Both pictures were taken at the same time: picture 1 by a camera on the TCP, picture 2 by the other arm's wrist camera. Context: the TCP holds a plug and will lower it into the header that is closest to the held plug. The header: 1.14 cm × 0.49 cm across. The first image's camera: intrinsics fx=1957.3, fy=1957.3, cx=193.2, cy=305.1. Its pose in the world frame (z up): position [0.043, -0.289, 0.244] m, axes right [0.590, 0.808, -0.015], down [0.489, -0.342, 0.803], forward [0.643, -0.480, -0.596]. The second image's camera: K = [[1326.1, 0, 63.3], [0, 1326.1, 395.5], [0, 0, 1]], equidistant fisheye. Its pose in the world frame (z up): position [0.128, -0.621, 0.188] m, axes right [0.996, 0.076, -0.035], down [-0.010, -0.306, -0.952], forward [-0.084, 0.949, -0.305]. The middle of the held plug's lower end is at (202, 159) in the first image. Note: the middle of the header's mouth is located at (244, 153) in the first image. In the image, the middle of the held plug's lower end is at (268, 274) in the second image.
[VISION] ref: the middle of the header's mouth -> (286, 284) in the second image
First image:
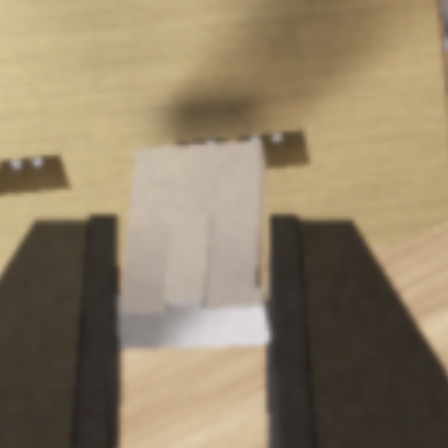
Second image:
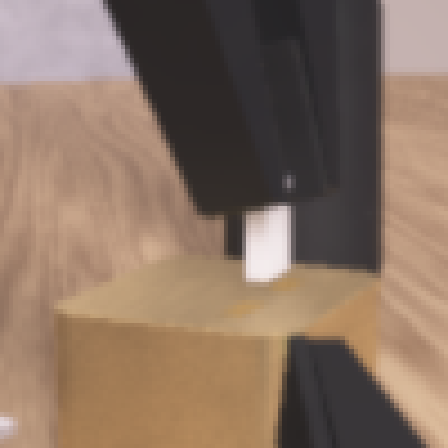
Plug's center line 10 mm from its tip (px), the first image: (196, 249)
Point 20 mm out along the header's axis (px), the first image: (244, 336)
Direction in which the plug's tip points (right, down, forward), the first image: [0.05, -0.80, 0.60]
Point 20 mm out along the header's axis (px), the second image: (287, 184)
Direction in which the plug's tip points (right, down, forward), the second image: [0.06, 0.94, 0.33]
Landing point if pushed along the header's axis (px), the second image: (268, 286)
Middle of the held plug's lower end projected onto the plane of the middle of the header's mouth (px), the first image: (202, 138)
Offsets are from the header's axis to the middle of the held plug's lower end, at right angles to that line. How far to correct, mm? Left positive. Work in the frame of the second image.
-3.6 mm
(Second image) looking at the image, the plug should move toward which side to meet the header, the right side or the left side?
the right side
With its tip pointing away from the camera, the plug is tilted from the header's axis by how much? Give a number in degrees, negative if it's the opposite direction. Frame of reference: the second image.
1.6
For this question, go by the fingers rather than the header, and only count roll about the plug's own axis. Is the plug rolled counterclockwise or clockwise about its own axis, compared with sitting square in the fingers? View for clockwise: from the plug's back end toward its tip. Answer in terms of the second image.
Counterclockwise
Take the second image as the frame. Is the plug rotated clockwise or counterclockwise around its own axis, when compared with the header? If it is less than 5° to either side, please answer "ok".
ok
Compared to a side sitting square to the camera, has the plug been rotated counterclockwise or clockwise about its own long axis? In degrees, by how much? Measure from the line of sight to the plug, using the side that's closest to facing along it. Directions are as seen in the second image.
Unclear from this view: probably between 36.0° clockwise and 2.0° counterclockwise. I'd look again from closer, or from another side.
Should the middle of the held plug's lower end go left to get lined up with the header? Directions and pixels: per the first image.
No
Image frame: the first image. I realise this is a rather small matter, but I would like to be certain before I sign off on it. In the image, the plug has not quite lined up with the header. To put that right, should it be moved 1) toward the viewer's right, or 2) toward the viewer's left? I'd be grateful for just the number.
1
